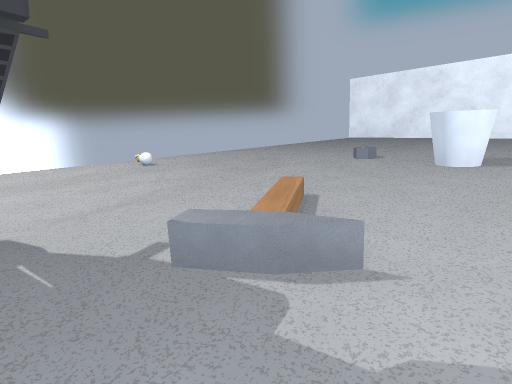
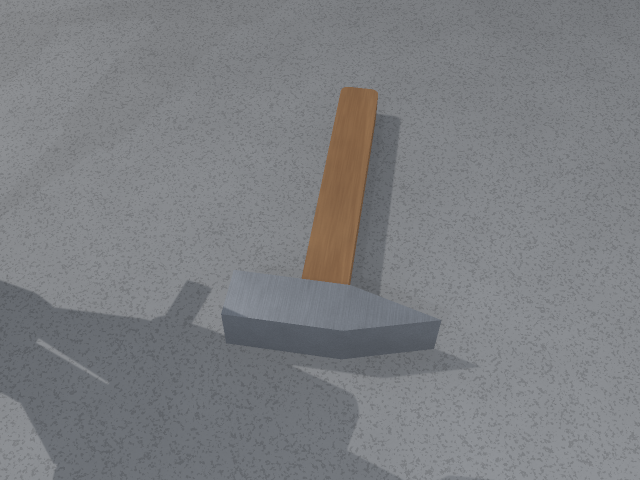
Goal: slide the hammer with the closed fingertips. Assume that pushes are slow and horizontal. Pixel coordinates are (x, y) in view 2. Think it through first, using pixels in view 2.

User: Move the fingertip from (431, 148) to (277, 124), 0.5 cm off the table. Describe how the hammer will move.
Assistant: Center of mass: (315, 304)
Looking along the push, its line passes 13.3 cm right of the center of mass.
Pushing on the right turns it counterclockwise.
Answer: It slides, and turns counterclockwise by about 25° (seen from above).
